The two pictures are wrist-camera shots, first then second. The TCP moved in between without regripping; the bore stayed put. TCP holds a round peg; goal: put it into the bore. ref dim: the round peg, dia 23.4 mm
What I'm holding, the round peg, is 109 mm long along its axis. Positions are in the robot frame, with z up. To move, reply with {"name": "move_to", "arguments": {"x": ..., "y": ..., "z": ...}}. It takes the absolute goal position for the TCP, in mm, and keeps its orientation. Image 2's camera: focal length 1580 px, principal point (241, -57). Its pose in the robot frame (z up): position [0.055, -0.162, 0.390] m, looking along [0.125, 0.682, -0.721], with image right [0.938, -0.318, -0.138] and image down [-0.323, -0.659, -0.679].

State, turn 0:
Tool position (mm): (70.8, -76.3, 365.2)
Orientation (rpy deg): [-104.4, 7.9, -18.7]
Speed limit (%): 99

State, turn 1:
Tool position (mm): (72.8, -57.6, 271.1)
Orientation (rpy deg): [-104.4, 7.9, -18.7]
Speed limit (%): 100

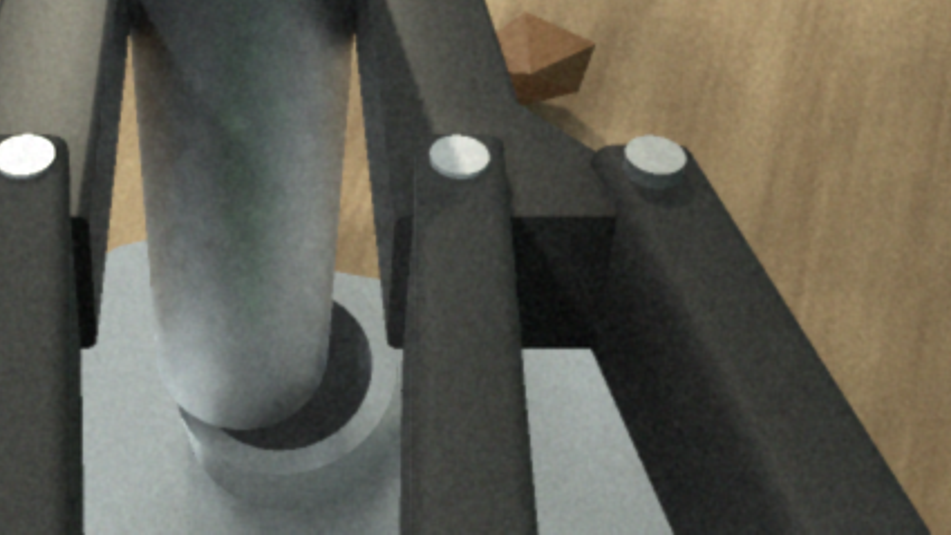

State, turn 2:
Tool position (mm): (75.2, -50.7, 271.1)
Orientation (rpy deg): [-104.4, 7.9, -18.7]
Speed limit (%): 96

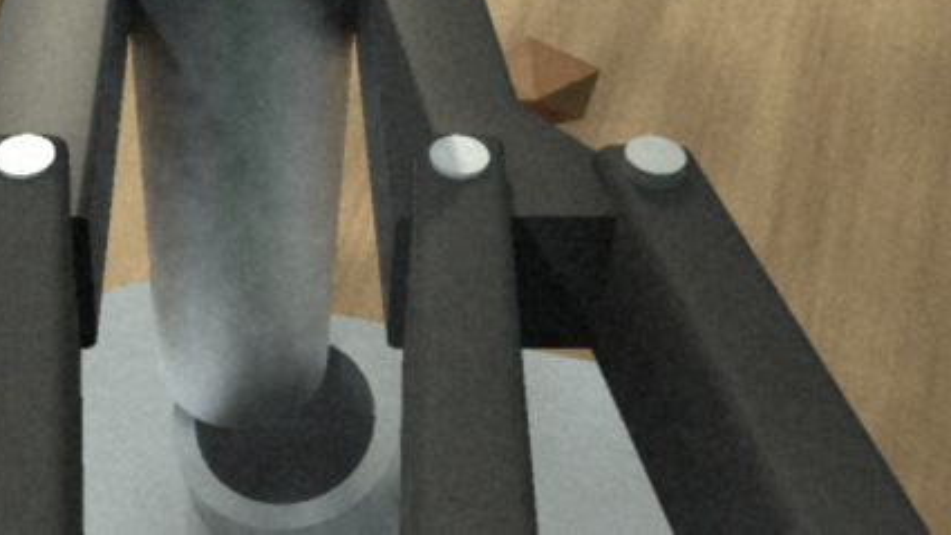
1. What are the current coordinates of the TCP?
(75.2, -50.7, 271.1)
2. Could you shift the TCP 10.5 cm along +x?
{"name": "move_to", "arguments": {"x": 180.2, "y": -50.7, "z": 271.1}}
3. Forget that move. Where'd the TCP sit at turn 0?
(70.8, -76.3, 365.2)
